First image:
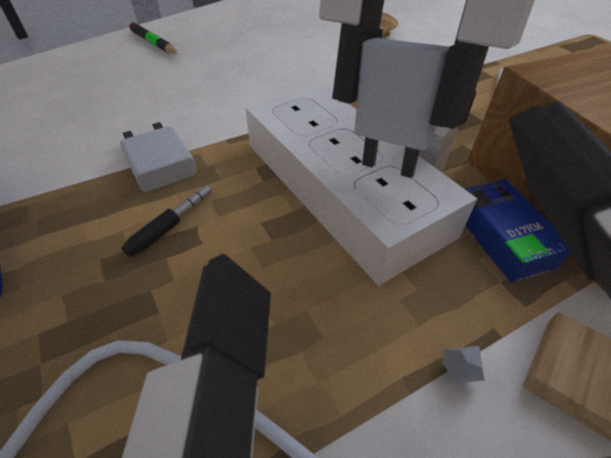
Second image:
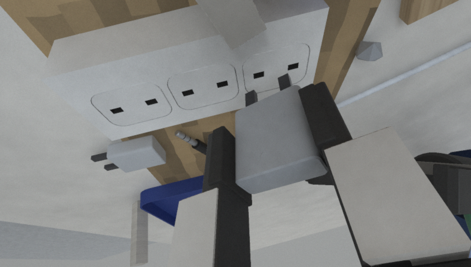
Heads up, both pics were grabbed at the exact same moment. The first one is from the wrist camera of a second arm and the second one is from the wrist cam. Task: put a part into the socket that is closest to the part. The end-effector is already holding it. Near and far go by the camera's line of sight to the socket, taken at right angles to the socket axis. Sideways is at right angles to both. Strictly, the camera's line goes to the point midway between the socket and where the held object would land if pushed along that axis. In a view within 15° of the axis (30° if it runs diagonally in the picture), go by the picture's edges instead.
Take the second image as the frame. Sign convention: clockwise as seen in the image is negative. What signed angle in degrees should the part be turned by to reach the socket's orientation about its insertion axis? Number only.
-25
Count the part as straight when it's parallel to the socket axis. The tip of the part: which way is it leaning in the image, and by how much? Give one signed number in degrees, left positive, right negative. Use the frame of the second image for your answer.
-8°
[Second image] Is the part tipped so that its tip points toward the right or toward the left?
Its tip points toward the right.
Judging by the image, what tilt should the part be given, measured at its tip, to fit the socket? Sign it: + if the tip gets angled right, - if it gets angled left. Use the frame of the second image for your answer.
-8°
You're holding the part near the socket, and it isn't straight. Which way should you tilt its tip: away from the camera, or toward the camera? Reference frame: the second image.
toward
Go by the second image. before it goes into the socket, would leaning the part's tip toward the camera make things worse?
no
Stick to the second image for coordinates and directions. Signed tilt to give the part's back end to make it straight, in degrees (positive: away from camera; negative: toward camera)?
+11°
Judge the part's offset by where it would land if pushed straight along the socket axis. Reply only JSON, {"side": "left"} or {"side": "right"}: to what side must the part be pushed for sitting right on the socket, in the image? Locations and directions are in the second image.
{"side": "right"}
